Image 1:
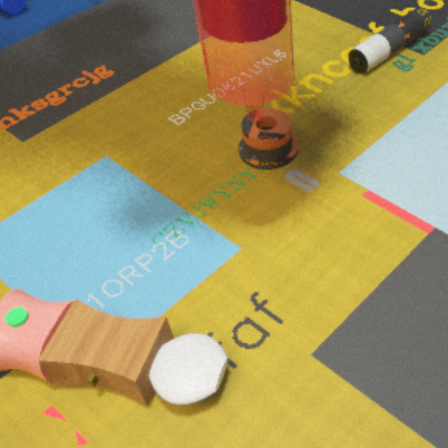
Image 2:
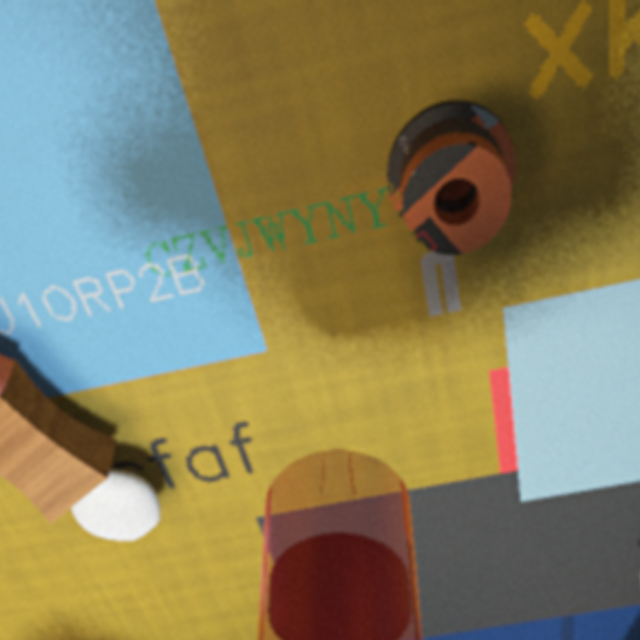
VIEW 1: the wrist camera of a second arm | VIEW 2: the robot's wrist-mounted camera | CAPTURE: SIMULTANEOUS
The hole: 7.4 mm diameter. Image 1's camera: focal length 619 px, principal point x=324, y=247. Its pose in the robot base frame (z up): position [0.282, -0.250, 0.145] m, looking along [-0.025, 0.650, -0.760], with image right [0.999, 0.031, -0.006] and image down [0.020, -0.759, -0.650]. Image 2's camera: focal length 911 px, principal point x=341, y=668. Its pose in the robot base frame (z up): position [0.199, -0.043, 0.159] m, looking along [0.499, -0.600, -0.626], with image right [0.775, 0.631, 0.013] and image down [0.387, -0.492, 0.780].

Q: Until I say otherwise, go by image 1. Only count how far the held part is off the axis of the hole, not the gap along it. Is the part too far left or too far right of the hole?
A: left

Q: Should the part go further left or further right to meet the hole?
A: right

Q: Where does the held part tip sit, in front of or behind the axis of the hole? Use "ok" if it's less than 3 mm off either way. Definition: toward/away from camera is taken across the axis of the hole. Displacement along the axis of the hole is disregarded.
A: in front

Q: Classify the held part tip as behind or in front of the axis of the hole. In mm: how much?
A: 33.7 mm in front

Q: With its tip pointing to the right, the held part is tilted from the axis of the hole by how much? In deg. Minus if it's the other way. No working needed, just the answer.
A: 0
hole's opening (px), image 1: x=266, y=123
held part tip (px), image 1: x=255, y=116
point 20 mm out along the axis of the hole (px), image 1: x=261, y=72
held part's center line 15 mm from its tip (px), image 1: x=250, y=68
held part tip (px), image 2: x=337, y=458
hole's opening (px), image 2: x=456, y=202
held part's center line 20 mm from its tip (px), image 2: x=338, y=544
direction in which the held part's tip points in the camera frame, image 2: [-0.01, -0.78, 0.63]
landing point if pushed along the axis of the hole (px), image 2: x=335, y=359
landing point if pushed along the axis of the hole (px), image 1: x=264, y=192

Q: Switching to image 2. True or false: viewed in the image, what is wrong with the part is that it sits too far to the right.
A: False

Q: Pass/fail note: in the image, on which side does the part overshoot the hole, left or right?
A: Left
